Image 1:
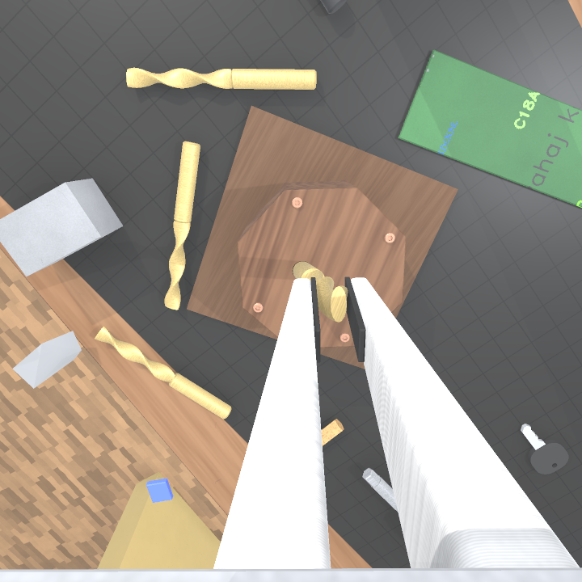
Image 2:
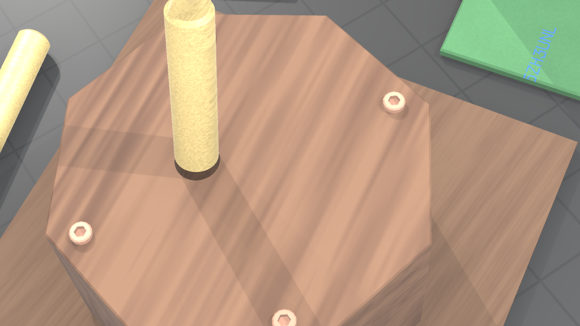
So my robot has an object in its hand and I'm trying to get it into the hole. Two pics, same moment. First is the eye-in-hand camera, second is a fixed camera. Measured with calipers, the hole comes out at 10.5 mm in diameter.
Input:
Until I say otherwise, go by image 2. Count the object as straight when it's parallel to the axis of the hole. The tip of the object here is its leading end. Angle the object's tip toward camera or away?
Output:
away

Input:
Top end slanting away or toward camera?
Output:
away

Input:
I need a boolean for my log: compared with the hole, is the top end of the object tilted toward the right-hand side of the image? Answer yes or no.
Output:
yes

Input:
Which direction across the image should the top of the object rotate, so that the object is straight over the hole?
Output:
Left

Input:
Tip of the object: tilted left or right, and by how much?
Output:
Left by 8°
